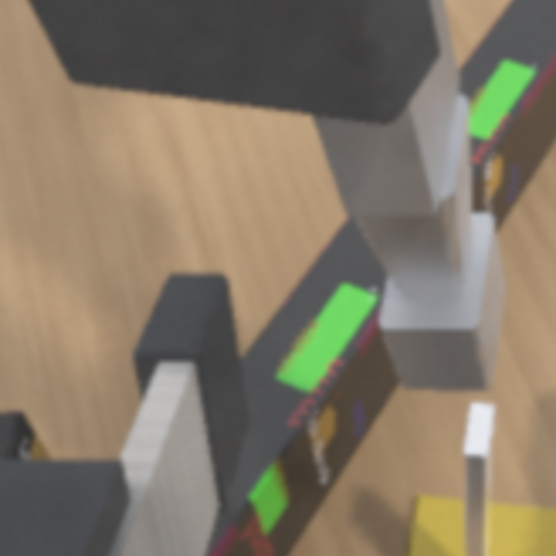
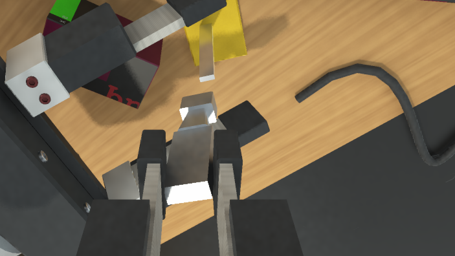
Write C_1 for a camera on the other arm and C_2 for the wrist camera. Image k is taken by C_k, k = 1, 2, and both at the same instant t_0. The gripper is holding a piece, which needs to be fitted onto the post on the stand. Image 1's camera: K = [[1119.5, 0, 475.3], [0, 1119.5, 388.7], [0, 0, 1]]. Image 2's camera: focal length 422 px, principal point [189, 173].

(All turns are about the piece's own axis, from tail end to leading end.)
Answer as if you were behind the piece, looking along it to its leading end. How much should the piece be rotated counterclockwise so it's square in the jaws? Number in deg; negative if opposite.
-15
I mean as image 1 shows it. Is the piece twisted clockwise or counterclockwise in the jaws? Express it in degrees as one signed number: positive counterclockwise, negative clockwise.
+15
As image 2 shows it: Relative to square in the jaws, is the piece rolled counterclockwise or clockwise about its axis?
counterclockwise
